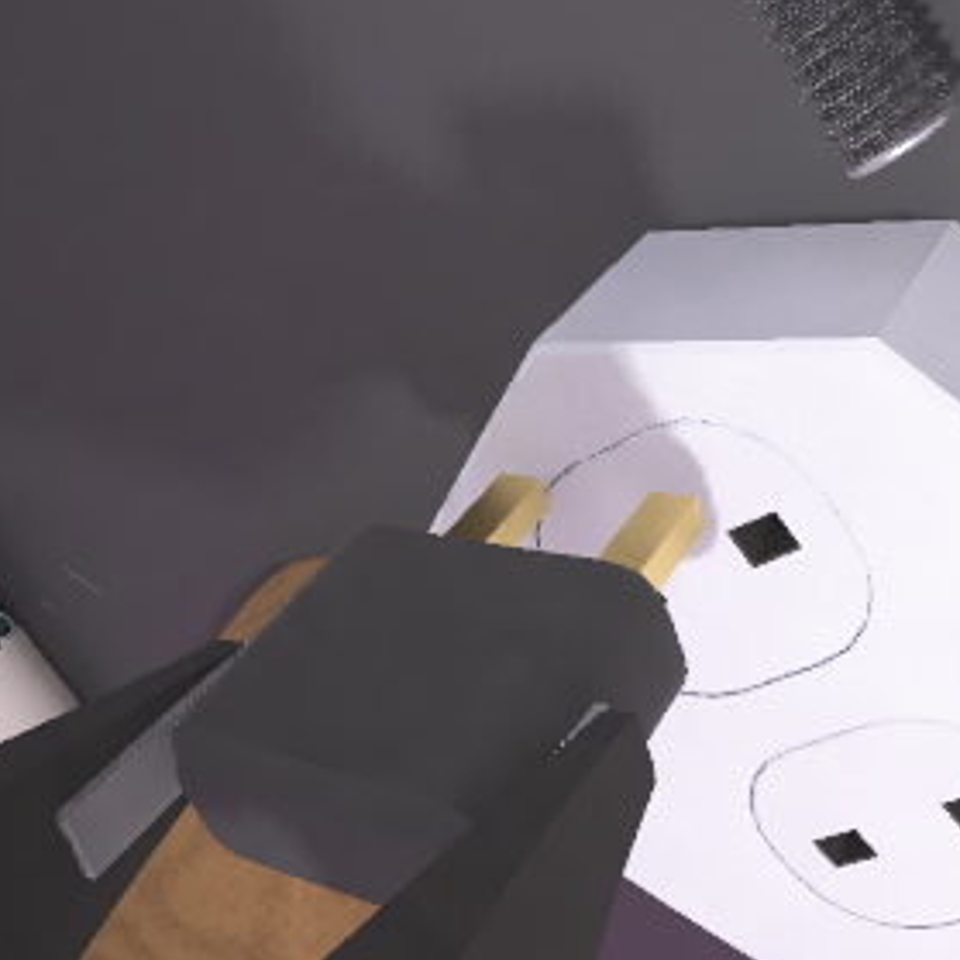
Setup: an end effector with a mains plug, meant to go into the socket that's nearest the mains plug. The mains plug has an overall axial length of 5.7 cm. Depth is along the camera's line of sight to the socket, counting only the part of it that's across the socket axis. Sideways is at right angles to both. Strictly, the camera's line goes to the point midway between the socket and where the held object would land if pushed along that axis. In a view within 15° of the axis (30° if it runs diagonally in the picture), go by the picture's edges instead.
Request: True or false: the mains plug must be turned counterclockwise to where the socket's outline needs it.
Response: True

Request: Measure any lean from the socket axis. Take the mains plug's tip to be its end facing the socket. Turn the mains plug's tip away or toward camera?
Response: away

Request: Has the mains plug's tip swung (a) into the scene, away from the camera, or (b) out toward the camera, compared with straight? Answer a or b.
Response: b

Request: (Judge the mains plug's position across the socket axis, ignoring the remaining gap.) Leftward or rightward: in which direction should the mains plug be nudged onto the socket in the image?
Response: Rightward

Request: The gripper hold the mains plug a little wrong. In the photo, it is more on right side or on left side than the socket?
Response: Left side

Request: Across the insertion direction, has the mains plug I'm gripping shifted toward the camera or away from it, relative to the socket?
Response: It has shifted toward the camera.

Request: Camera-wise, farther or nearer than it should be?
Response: Nearer

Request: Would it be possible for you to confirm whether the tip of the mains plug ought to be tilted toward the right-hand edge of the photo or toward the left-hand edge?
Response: It ought to be tilted toward the left-hand edge.

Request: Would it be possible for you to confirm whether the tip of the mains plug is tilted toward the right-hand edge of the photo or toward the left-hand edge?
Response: It is tilted toward the right-hand edge.
